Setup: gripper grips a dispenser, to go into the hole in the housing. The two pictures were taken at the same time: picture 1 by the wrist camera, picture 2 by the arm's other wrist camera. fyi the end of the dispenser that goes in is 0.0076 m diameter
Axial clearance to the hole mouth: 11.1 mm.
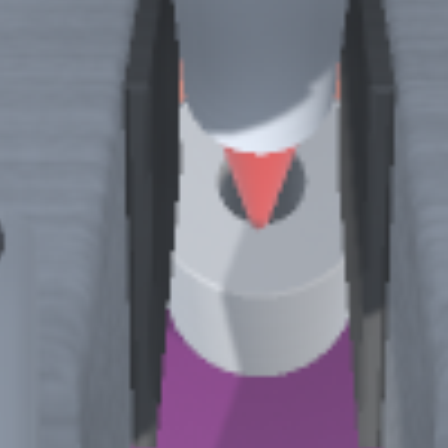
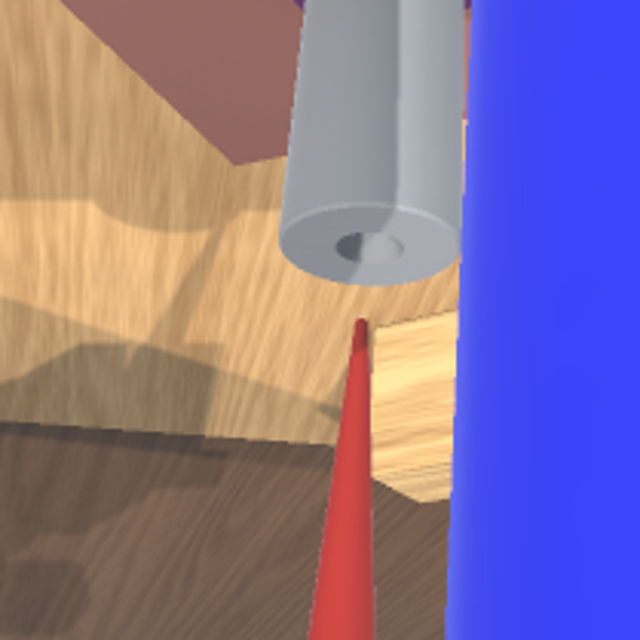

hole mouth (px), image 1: [261, 181]
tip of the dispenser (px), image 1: [259, 220]
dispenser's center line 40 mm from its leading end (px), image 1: [259, 68]
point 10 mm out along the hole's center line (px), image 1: [262, 150]
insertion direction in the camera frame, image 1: [-0.02, 0.35, 0.94]
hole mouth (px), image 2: [369, 248]
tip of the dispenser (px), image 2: [362, 321]
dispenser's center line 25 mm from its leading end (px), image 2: [344, 594]
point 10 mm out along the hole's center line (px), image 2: [364, 335]
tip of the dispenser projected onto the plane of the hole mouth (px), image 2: [368, 222]
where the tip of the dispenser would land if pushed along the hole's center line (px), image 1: [258, 251]

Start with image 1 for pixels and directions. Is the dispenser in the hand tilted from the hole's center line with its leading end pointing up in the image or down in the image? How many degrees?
0 deg

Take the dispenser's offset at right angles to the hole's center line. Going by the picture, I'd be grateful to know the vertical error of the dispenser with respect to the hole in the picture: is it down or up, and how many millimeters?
Down, 6.6 mm

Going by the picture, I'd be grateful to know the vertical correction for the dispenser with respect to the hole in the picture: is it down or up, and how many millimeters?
Up, 6.6 mm
